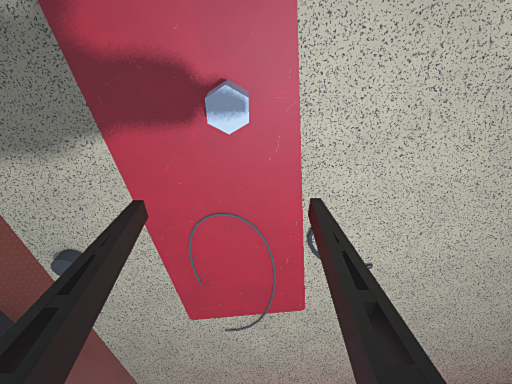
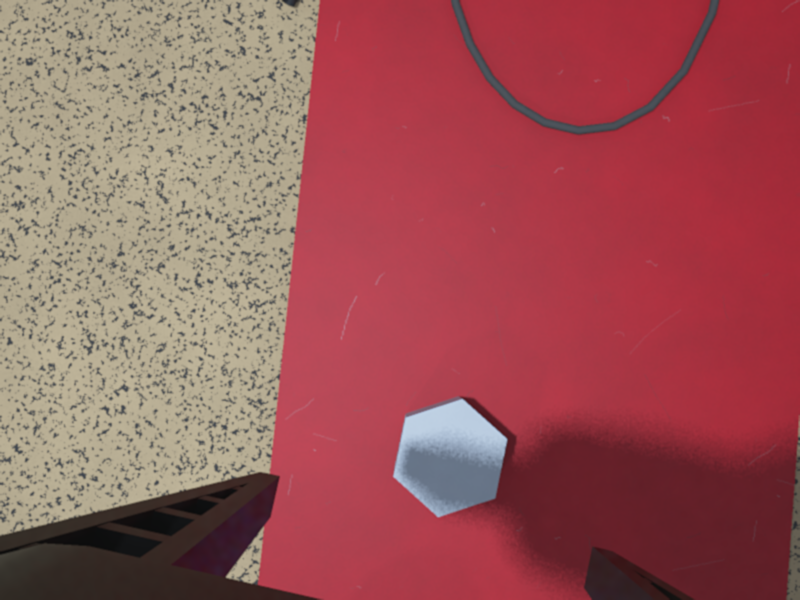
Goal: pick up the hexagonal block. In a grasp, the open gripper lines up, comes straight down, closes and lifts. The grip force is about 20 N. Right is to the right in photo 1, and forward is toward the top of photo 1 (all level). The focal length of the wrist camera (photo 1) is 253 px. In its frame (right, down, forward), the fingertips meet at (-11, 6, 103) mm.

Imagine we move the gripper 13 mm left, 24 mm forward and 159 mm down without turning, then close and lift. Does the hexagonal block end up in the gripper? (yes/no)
no

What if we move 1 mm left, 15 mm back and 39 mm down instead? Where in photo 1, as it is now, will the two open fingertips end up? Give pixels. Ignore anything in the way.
(174, 188) and (290, 187)

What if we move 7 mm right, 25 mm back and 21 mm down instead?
(185, 222) and (309, 220)

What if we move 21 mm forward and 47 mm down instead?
(168, 121) and (295, 120)

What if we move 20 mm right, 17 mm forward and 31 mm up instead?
(168, 226) and (411, 223)
